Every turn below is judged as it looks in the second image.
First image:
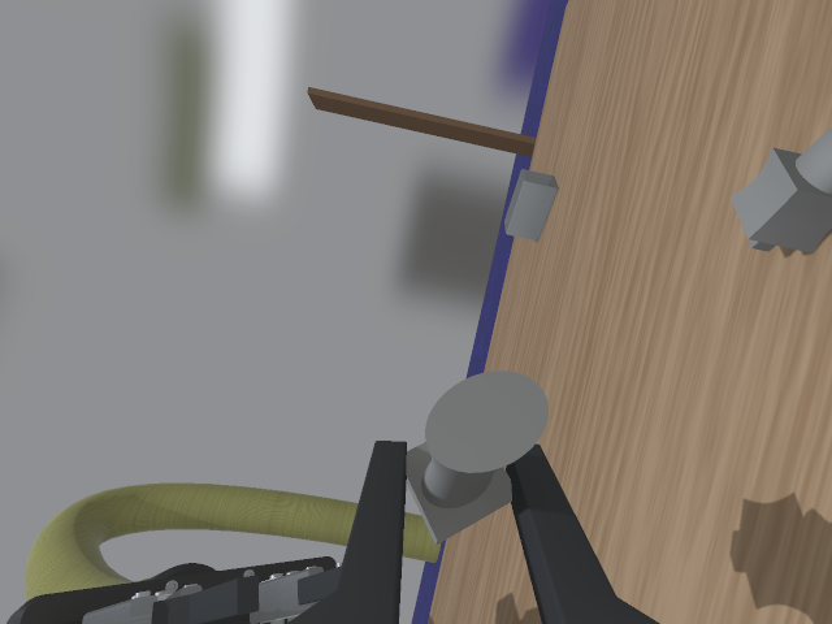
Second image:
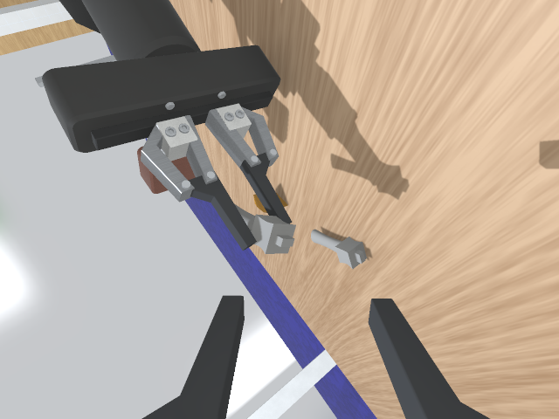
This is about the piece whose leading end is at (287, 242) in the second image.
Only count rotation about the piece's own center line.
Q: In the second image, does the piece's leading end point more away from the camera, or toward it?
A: toward
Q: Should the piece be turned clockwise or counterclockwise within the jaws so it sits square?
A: counterclockwise
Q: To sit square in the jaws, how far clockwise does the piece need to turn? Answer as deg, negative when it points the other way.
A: -28
